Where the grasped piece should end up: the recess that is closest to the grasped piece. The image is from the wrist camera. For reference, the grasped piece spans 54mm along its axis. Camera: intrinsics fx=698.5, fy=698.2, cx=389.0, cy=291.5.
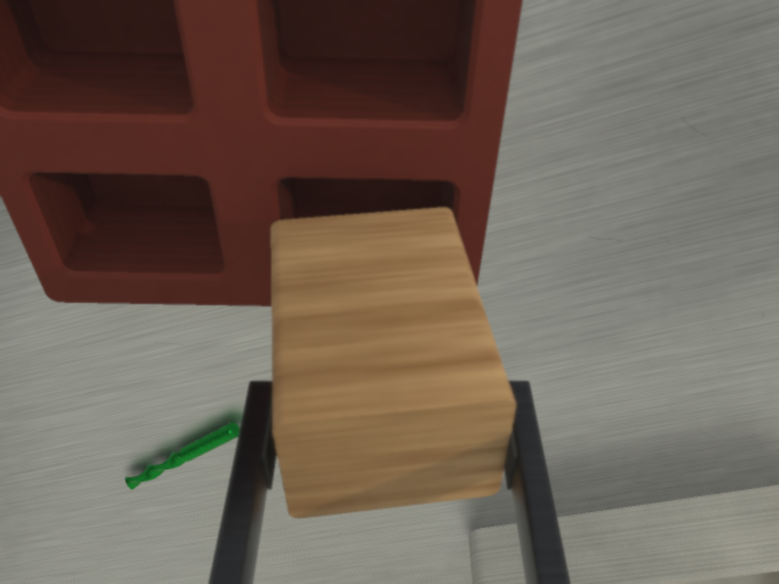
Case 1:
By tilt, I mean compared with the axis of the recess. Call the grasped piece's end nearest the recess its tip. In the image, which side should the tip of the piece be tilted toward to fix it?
Right

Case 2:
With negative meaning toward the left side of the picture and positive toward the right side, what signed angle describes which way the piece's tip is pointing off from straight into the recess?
-7°

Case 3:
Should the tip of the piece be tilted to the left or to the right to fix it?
The tip should be tilted to the right.

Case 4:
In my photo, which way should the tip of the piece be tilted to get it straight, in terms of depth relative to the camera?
Toward the camera

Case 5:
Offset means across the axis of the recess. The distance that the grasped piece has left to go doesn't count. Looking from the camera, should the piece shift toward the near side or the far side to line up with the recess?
Far side

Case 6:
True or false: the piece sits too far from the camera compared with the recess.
False
